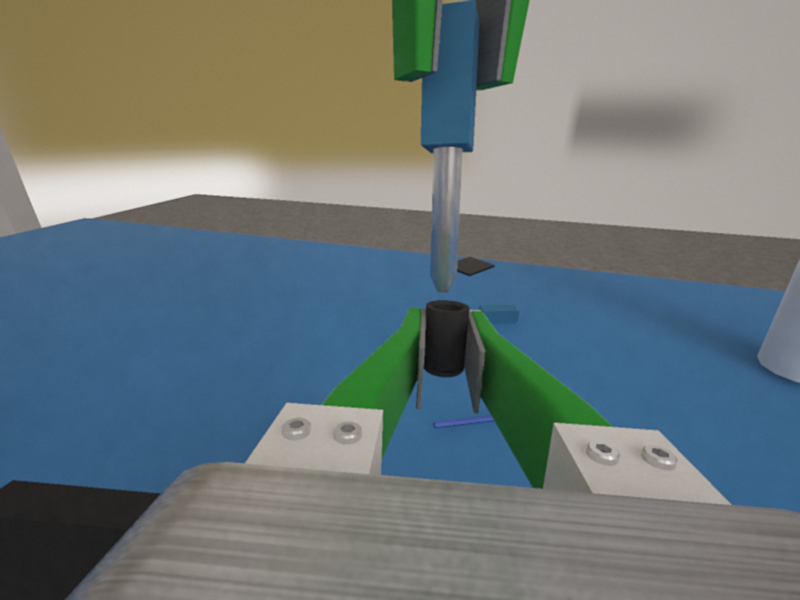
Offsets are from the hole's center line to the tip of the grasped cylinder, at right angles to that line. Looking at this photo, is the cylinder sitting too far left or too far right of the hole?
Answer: It's sitting too far left.

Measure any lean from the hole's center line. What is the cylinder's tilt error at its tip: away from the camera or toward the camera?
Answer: The tip is off by 3° toward the camera.

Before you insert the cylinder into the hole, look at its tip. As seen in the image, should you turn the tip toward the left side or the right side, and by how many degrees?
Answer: The left side, 2 degrees

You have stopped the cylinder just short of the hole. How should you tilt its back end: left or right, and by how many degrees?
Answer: Right, 2°

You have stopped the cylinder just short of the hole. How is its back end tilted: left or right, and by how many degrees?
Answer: Left, 2°
